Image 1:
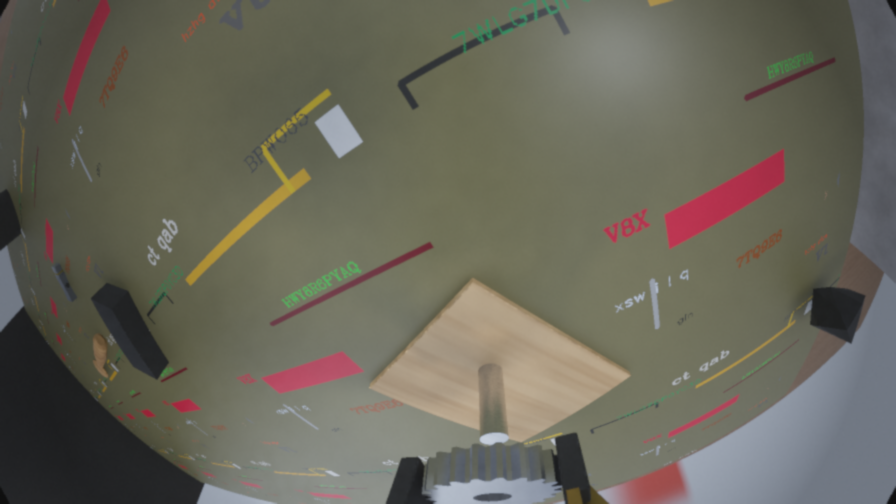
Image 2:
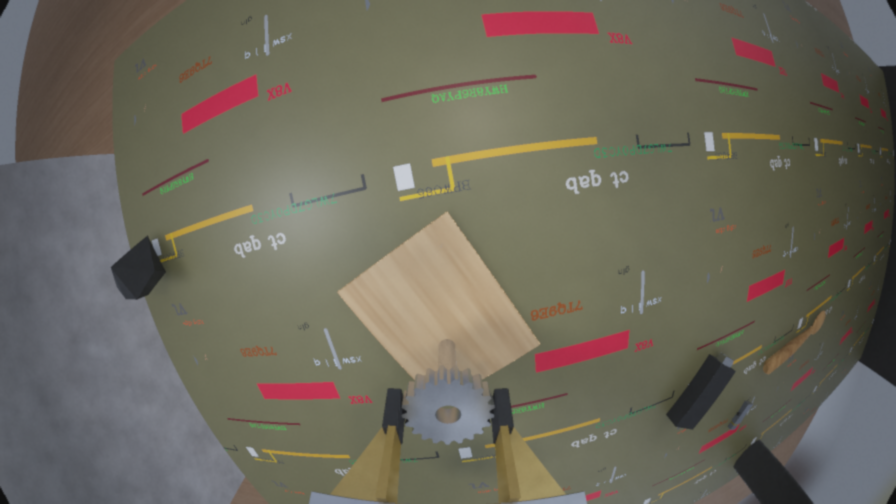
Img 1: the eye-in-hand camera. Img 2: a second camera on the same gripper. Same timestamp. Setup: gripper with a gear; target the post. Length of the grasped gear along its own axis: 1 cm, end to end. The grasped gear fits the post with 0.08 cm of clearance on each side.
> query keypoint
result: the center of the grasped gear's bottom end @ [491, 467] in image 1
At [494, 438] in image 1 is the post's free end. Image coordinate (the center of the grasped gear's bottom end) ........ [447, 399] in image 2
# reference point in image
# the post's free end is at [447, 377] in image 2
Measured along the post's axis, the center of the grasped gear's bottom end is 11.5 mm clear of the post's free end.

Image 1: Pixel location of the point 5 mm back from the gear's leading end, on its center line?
[492, 482]
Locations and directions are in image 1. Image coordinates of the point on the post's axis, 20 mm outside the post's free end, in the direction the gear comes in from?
[496, 496]
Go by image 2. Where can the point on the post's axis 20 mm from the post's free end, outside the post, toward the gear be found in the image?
[447, 406]
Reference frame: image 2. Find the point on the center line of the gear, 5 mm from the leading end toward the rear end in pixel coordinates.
[448, 407]
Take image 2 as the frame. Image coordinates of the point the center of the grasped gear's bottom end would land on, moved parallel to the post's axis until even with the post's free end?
[447, 384]
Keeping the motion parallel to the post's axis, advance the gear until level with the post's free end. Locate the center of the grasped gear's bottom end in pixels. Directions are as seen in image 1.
[490, 434]
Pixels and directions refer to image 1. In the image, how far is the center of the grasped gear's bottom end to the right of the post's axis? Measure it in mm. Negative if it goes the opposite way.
-1
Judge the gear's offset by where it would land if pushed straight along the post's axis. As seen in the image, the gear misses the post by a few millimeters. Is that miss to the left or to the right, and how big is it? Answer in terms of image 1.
To the left, 1 mm
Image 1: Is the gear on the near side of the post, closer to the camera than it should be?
Yes
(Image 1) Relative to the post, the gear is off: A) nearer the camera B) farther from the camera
A
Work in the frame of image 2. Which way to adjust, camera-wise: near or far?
Near.
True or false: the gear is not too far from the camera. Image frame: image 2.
False
